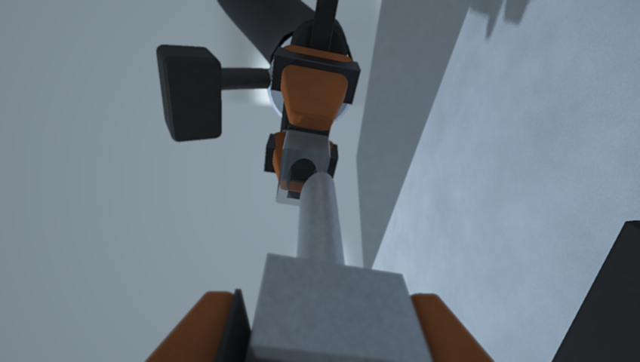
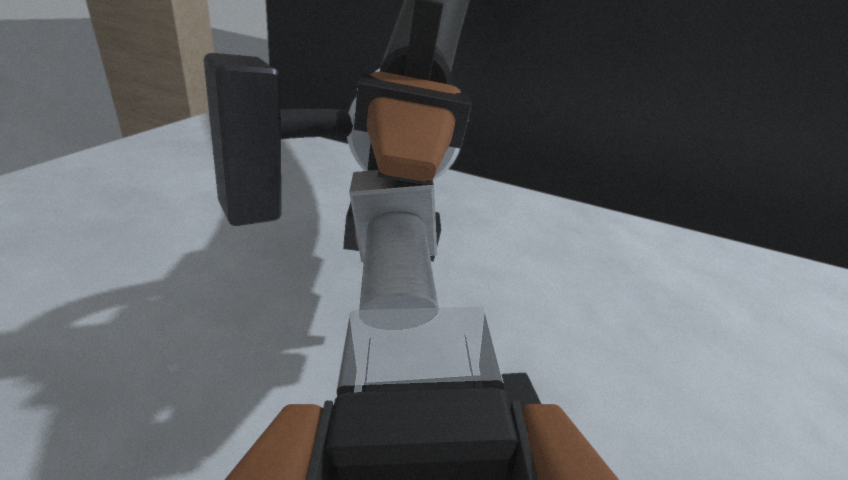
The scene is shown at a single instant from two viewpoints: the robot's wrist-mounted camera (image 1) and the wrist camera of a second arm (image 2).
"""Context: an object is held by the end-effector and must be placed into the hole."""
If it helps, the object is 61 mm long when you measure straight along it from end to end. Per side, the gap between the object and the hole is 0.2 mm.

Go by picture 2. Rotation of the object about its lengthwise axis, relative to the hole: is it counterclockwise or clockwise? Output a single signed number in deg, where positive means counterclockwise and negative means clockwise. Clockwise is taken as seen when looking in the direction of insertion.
-3
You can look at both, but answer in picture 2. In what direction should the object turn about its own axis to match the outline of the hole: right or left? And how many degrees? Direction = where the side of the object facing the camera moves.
3 degrees right
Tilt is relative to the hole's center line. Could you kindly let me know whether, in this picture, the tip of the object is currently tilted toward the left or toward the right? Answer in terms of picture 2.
The tip is tilted toward the right.
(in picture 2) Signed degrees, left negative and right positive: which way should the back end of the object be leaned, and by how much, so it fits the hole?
+2°
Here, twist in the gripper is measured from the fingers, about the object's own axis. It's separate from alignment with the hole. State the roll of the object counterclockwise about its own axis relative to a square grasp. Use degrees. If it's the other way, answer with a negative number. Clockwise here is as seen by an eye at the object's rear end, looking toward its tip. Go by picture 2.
-14
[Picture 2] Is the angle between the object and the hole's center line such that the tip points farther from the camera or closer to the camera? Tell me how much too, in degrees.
1 degree closer
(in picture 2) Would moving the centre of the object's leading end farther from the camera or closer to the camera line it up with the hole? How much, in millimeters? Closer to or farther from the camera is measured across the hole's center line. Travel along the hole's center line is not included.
5 mm closer
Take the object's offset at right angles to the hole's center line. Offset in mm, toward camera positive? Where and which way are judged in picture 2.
-5 mm
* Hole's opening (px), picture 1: [301, 180]
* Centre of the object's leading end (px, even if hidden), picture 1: [317, 195]
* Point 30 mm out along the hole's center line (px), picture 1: [296, 234]
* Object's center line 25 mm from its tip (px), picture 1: [318, 247]
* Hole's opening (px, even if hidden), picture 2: [417, 342]
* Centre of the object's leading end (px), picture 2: [399, 313]
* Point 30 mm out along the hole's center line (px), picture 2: [414, 255]
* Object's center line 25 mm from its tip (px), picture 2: [396, 254]
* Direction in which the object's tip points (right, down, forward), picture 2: [0.08, 0.51, -0.85]
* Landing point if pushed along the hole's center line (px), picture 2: [398, 361]
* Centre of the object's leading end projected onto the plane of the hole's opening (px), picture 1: [317, 173]
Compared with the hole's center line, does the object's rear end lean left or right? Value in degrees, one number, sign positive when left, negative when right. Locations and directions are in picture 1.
-1
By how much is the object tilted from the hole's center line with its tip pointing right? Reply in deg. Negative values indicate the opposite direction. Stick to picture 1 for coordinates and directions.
-1
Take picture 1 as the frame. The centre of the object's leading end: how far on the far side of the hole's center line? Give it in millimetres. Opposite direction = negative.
-3
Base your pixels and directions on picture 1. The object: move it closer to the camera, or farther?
Farther
